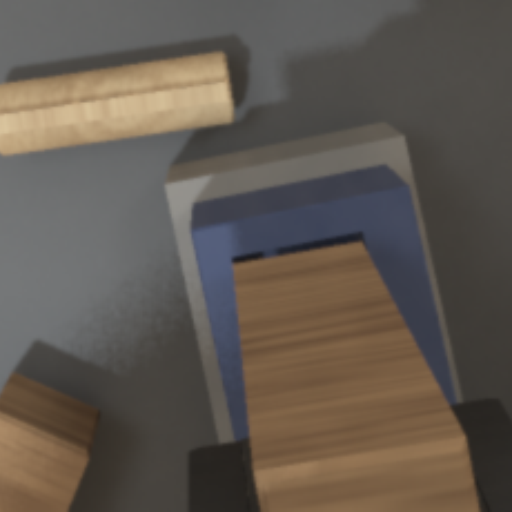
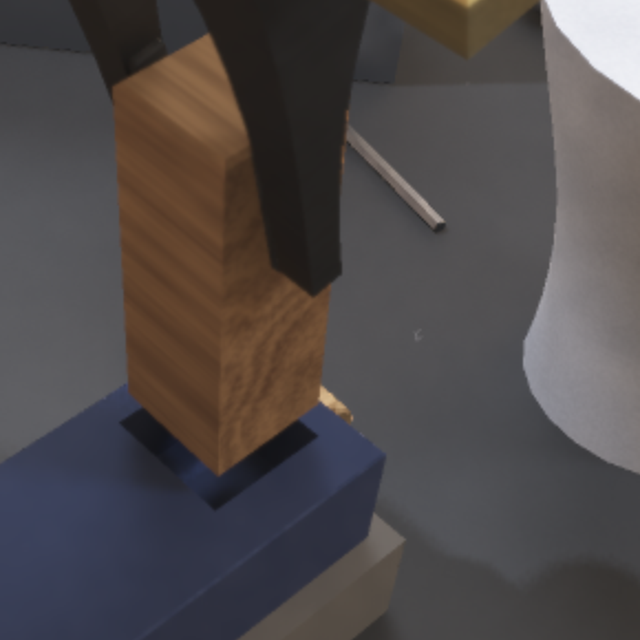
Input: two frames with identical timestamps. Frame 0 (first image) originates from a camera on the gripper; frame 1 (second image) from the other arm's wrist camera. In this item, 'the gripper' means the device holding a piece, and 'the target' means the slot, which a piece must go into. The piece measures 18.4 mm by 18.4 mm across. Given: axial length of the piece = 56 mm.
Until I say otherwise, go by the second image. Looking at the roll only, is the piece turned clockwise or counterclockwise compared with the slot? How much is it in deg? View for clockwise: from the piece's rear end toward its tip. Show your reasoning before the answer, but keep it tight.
Across its tip, its midline runs from (176, 434) to (268, 370)
Matched to the slot, that would run from (177, 435) to (267, 369)
So it's rolled about 1° clockwise
So: clockwise, 1 degree
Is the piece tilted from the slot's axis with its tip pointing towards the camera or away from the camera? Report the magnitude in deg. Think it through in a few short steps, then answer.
Tip at (223, 401)
50 mm back along its center line: (229, 125)
If it were straight, that would be at (251, 113)
The difference has a component of 12.9 px towards the camera
At about 5.52 px/mm, that's 12.9 / 5.52 = 2.3 mm
Its rear end leans asin(2.3 / 50) = 3° that way, so its tip points away from the camera
So: away, 3 degrees
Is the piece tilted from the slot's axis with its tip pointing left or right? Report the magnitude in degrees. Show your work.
Tip at (223, 401)
50 mm back along its center line: (229, 125)
If it were straight, that would be at (251, 113)
The difference has a component of 20.1 px left
At about 8.9 px/mm, that's 20.1 / 8.9 = 2.3 mm
Its rear end leans asin(2.3 / 50) = 3° that way, so its tip points right
So: right, 3 degrees
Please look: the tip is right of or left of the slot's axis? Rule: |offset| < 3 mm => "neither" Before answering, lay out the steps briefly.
Tip at (223, 401), slot at (218, 429)
Gap along the axis ≈ 4.6 mm
Pushed straight in, it lands at (220, 423)
Its miss has a component of 1.8 px right
Scale that way ≈ 7.19 px/mm
Offset = 1.8 / 7.19 = 0.3 mm
So: neither
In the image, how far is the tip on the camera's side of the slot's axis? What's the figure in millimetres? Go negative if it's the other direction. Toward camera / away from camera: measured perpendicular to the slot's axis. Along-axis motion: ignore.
-1.2
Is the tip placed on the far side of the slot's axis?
yes
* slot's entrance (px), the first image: (310, 310)
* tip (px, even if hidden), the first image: (308, 314)
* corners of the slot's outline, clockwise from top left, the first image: (230, 257), (362, 231), (391, 364), (259, 390)
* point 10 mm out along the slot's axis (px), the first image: (318, 333)
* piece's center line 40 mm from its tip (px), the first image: (351, 464)
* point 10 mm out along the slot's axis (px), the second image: (223, 381)
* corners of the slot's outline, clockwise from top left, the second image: (118, 422), (221, 355), (318, 436), (215, 511)
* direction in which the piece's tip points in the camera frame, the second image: [0.03, 0.68, 0.73]
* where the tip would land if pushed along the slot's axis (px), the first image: (305, 304)
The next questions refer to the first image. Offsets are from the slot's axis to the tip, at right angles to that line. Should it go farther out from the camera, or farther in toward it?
Farther out from the camera, 1.1 mm.
